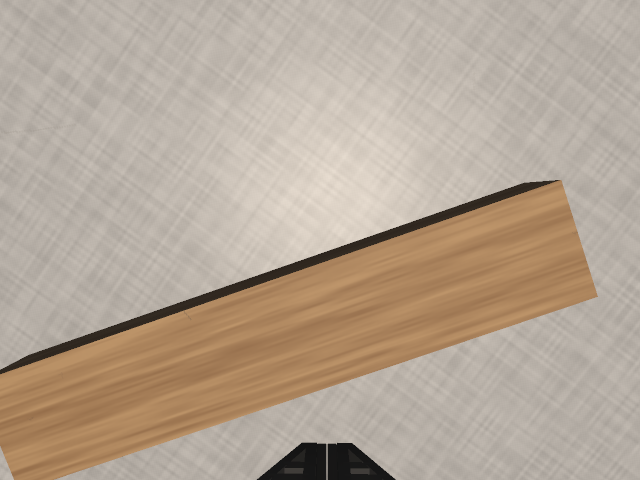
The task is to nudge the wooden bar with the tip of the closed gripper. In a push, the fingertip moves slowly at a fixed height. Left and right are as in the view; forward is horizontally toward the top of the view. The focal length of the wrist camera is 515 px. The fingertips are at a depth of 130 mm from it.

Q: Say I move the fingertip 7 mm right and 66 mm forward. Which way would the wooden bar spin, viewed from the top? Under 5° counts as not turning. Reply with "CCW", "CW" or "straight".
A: CCW
